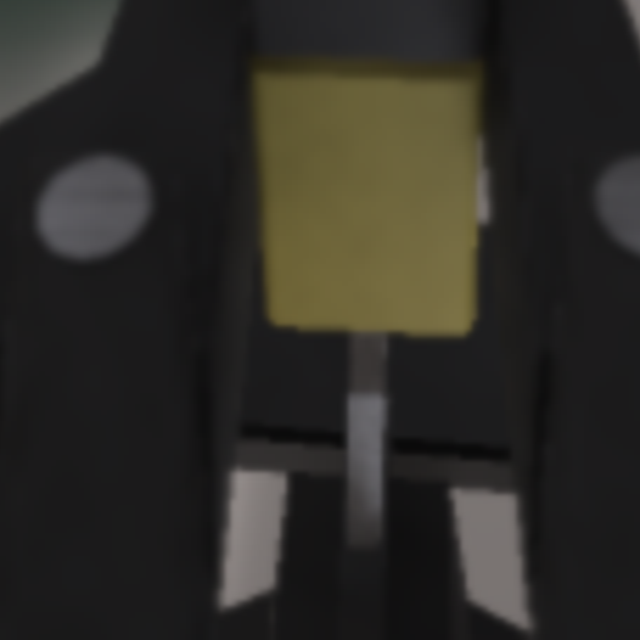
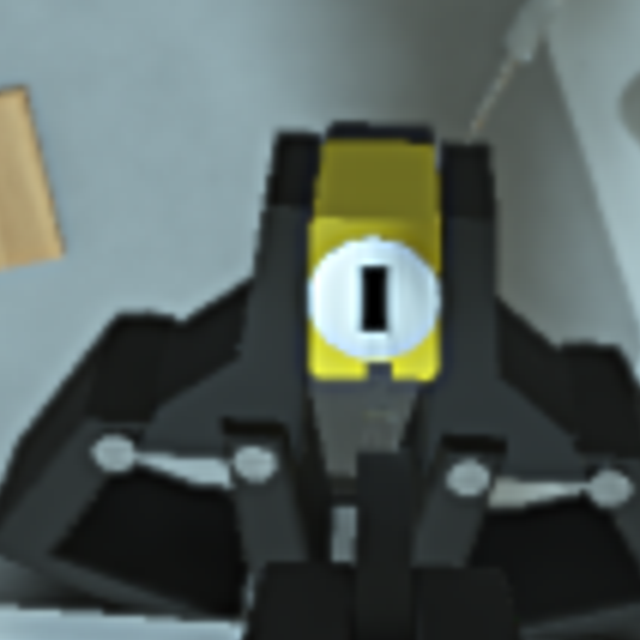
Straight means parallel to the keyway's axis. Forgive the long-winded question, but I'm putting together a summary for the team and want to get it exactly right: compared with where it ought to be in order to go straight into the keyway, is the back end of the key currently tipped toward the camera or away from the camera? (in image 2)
Away
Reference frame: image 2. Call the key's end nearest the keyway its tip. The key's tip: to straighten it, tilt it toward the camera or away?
Away, by 2°.
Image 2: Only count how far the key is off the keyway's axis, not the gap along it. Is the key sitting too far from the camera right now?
No
